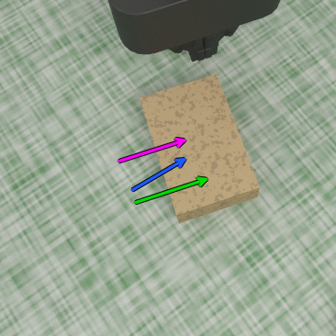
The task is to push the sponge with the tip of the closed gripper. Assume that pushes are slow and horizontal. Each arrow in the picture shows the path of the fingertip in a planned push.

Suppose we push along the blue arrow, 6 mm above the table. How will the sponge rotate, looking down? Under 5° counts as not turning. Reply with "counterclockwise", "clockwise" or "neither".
neither

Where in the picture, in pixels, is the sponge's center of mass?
[198, 147]

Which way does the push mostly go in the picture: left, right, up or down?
right

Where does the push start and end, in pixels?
From [132, 189] to [184, 159]
